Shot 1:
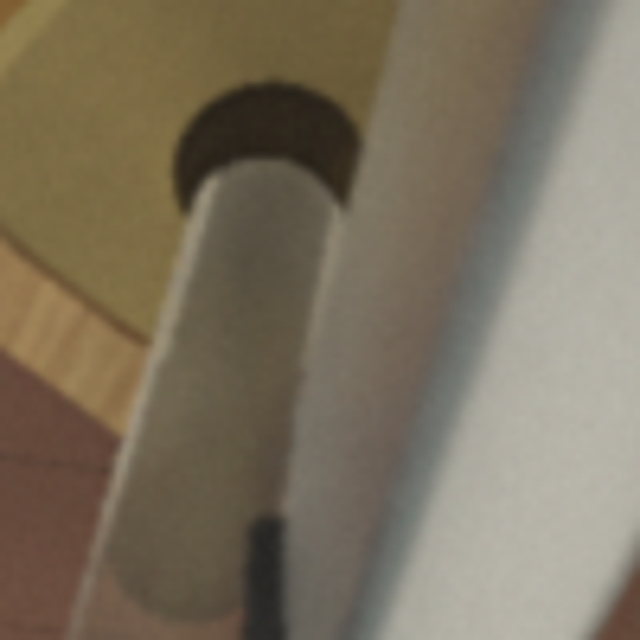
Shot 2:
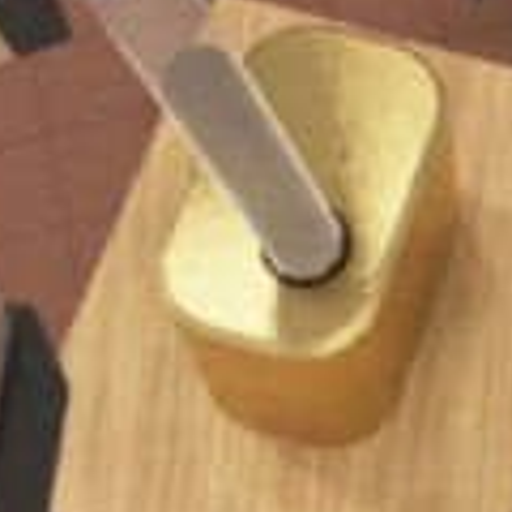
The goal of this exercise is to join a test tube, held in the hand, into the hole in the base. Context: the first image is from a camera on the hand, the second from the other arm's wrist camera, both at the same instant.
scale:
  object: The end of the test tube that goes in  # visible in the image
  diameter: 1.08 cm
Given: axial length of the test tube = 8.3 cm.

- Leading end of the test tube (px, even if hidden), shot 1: (268, 225)
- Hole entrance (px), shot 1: (269, 172)
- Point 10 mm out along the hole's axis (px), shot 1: (275, 238)
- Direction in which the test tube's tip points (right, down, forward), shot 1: [0.15, -0.56, 0.81]
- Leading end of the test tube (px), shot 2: (307, 246)
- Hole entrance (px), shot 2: (305, 244)
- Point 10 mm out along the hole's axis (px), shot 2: (296, 211)
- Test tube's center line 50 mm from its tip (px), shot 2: (186, 60)
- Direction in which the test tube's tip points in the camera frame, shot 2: [0.14, 0.33, 0.93]
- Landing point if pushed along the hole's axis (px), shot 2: (310, 257)
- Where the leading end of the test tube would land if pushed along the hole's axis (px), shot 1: (266, 201)
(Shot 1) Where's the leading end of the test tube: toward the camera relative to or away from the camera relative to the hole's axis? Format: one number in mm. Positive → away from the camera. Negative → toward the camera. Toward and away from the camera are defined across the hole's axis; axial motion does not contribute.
2
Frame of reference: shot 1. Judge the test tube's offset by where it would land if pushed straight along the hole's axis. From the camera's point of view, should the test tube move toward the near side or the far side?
Toward the near side.
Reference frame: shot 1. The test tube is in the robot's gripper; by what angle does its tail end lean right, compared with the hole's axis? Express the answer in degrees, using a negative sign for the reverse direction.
-8
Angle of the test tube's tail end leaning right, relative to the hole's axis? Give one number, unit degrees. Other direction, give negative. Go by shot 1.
-8
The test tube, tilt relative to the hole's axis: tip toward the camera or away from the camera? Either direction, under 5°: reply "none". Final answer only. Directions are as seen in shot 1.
none
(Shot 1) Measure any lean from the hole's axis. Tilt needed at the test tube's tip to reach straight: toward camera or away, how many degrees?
Toward, 3°
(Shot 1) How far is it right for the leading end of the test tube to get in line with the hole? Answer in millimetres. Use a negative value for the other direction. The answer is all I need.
0
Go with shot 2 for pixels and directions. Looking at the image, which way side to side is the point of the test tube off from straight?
Right
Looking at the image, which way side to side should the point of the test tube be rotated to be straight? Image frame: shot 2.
Left
